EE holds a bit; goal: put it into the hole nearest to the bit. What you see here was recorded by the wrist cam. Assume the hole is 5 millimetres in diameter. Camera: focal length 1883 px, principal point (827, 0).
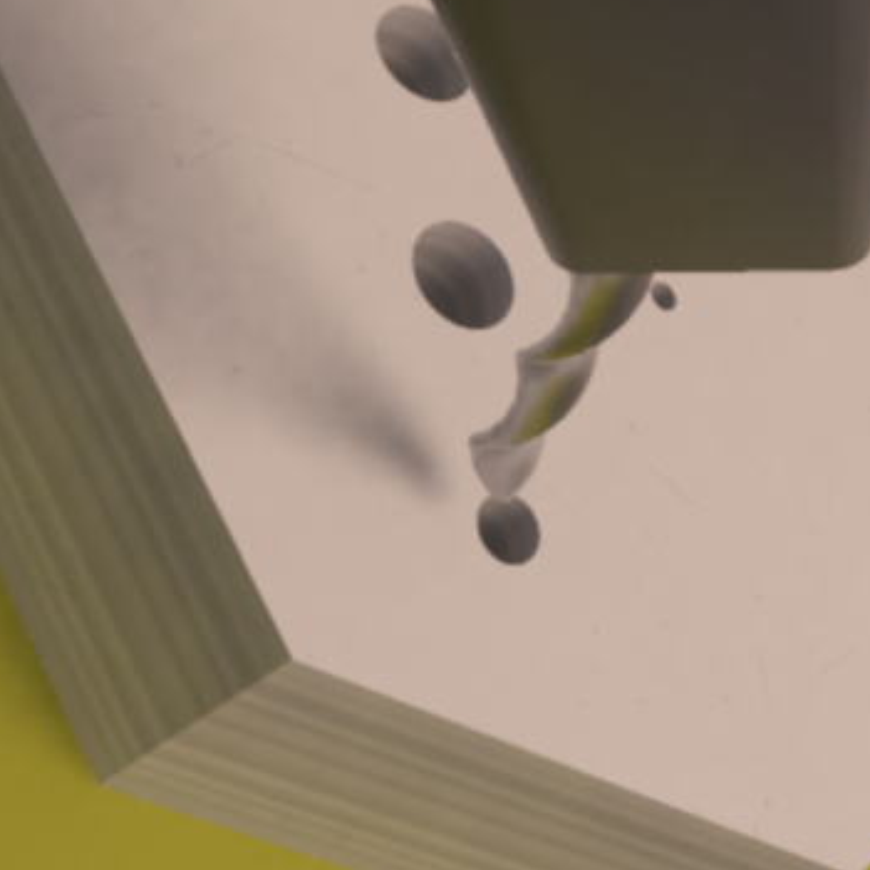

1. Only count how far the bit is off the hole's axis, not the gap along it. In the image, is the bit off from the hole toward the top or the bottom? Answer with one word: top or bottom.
top
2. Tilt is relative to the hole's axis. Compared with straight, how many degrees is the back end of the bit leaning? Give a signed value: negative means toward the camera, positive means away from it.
-17°
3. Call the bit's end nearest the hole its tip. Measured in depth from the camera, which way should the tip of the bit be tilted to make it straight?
Toward the camera
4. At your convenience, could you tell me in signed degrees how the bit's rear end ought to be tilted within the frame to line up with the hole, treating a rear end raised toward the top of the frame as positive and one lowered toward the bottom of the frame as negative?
-11°
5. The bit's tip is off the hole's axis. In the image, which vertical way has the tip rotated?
Down
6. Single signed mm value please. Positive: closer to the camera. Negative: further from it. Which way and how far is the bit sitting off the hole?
3
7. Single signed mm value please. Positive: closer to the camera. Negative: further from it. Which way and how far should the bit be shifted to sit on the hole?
-3
